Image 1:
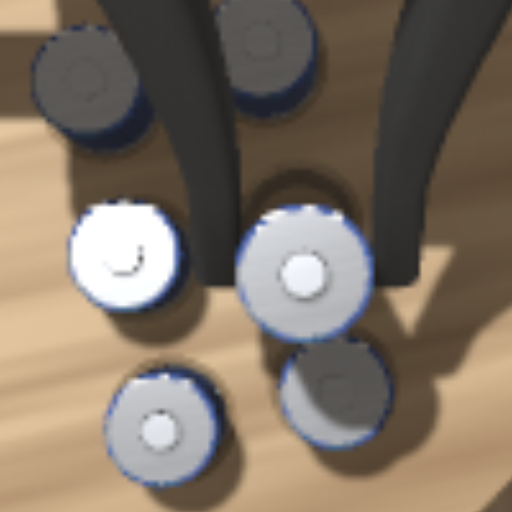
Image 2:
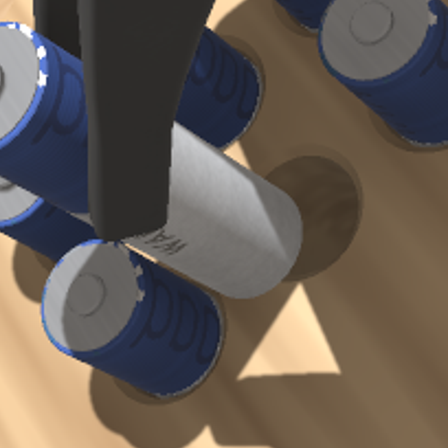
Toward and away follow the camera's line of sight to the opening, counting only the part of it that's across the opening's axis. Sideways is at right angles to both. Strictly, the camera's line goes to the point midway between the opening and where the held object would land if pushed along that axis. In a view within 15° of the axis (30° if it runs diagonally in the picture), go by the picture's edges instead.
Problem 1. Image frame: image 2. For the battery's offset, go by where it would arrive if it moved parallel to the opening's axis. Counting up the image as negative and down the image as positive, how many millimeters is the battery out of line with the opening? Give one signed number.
+6.0 mm

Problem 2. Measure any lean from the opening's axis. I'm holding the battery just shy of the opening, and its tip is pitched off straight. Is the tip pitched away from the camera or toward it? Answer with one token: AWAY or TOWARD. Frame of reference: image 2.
TOWARD

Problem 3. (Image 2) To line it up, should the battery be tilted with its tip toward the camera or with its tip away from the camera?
Tilt it 2° with its tip away from the camera.

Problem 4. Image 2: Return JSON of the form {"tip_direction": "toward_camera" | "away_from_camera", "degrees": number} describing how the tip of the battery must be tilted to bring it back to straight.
{"tip_direction": "away_from_camera", "degrees": 2}

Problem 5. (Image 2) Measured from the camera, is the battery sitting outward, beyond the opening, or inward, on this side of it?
Outward

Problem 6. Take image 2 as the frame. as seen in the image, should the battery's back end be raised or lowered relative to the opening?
it should be raised.

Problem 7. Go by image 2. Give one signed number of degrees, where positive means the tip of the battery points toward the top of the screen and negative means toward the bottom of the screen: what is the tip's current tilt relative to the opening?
2

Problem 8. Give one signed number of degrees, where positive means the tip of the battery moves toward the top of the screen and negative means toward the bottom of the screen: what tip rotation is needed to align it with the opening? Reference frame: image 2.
-2
